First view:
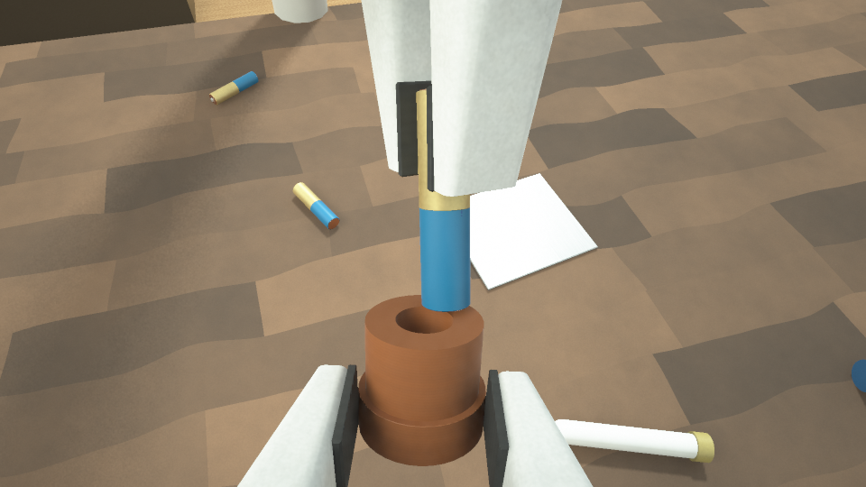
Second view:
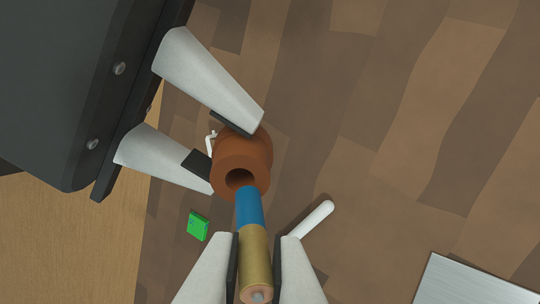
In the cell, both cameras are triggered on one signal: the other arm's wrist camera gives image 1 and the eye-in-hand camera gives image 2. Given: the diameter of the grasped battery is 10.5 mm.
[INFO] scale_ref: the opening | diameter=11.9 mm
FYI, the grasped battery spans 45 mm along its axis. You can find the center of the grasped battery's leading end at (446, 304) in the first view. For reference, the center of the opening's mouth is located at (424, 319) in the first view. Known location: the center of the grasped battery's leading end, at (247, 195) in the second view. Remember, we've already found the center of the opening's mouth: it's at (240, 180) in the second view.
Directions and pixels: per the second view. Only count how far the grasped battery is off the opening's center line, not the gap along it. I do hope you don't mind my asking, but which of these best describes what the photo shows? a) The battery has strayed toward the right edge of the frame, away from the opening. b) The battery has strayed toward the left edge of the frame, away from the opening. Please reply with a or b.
a
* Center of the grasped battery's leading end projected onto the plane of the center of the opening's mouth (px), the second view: (247, 194)
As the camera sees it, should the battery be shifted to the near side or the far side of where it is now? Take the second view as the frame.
the near side
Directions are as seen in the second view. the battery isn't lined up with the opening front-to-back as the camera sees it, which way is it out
back, away from the camera
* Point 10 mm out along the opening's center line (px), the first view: (426, 273)
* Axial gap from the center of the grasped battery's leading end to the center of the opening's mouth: 0.7 mm
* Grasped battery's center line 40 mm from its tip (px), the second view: (256, 283)
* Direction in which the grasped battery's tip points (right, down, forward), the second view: [-0.11, -0.54, 0.84]
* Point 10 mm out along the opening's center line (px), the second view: (238, 197)
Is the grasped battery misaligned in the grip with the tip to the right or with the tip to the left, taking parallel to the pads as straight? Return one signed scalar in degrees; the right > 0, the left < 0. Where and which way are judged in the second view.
-8
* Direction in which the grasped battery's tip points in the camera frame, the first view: [0.02, 0.97, 0.23]
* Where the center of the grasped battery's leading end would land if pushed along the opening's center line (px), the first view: (445, 307)
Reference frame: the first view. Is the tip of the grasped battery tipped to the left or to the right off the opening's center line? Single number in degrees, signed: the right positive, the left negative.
3
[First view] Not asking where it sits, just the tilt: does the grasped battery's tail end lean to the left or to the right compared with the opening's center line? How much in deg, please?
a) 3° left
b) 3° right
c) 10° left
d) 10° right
a
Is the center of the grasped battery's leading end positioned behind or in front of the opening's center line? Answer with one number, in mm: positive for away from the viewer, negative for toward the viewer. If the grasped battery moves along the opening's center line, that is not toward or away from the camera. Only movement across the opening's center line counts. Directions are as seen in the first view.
6.2
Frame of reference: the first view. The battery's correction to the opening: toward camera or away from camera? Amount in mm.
Toward camera, 6.2 mm.
